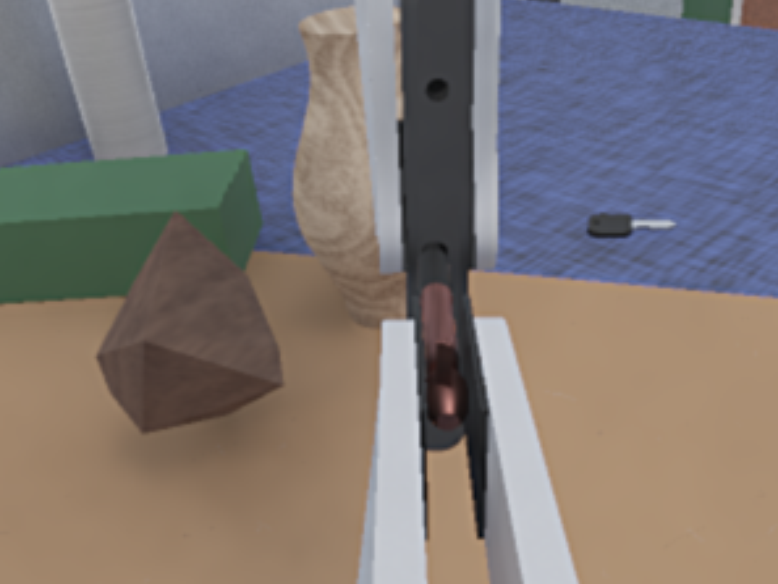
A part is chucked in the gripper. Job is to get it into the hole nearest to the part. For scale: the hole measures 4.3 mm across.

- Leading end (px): (431, 250)
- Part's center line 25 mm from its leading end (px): (437, 311)
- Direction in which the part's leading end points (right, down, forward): [-0.03, -0.52, 0.85]
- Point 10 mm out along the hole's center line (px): (441, 275)
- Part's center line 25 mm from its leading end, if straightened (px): (441, 315)
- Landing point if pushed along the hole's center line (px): (431, 248)

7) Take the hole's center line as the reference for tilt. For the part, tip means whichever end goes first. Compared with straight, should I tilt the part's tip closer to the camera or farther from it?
Closer to the camera.

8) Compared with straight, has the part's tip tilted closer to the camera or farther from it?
Farther from the camera.

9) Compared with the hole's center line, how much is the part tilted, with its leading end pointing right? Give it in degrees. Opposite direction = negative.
1

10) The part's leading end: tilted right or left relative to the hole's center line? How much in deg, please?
1° right

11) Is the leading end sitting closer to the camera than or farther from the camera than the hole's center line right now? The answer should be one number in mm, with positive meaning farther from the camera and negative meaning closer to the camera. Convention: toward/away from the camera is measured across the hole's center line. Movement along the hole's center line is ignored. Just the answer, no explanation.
-1.0
